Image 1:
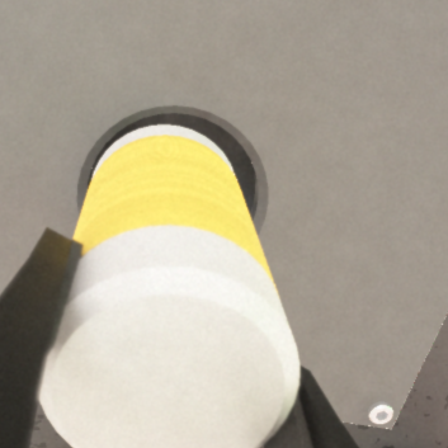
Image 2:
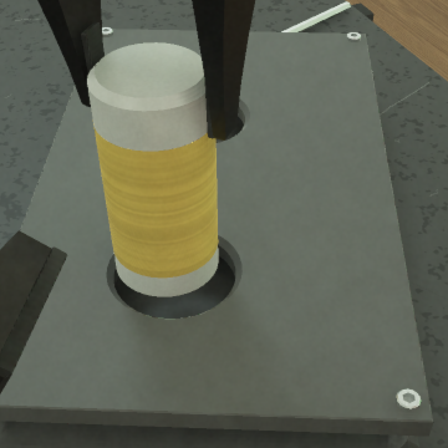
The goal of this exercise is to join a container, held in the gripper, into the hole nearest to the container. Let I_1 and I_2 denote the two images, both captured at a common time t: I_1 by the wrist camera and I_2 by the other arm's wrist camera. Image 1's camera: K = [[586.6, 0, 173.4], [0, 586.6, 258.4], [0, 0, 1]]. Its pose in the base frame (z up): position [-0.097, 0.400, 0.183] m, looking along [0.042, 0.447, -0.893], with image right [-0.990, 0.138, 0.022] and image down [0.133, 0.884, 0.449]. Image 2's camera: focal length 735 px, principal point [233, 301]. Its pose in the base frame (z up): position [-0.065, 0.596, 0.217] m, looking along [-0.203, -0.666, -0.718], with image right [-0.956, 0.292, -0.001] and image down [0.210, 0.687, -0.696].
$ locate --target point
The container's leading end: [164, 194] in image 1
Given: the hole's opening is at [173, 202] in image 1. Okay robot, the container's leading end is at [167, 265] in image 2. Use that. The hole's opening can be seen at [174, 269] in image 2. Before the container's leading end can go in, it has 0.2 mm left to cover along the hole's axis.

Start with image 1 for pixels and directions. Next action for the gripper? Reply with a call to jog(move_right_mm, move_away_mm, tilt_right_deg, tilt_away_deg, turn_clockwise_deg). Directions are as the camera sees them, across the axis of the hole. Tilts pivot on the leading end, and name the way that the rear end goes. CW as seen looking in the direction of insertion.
jog(1.7, 1.8, 0, 0, 0)
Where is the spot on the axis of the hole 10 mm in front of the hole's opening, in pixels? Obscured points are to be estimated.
[174, 221]
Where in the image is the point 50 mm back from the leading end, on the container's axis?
[167, 334]
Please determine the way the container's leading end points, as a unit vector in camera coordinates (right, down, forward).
[-0.02, -0.45, 0.89]
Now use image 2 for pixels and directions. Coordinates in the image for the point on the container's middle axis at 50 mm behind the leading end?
[154, 113]
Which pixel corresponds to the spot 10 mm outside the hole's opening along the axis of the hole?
[172, 243]
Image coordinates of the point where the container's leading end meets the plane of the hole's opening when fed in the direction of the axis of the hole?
[167, 265]
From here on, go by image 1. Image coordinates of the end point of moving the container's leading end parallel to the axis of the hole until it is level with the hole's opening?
[164, 194]
